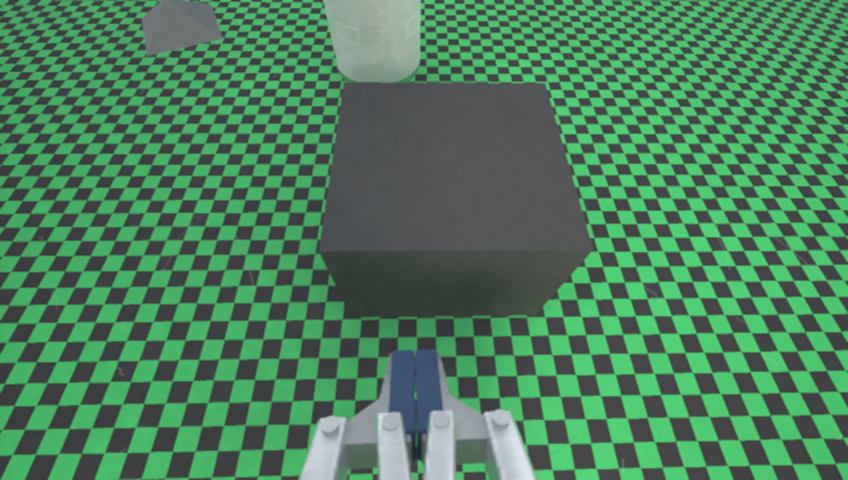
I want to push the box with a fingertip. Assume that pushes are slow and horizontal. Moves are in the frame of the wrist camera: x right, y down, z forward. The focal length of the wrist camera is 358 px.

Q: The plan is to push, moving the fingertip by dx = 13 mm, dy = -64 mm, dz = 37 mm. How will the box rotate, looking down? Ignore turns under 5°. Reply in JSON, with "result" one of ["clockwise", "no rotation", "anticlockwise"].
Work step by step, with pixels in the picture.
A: The push goes from (414, 363) to (446, 187).
In the picture, it goes mostly up.
The center of mass is at (444, 204). Projected to the push's height, it's at (447, 179).
The push's line passes through the center of mass.
Pushing up, through the center of mass, slides it with almost no turn.
Answer: {"result": "no rotation"}

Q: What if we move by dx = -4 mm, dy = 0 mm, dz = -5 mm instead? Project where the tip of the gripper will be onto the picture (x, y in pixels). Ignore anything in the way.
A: (400, 370)

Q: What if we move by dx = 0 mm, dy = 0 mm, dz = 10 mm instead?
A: (416, 354)

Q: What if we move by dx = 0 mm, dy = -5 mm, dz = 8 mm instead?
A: (415, 341)
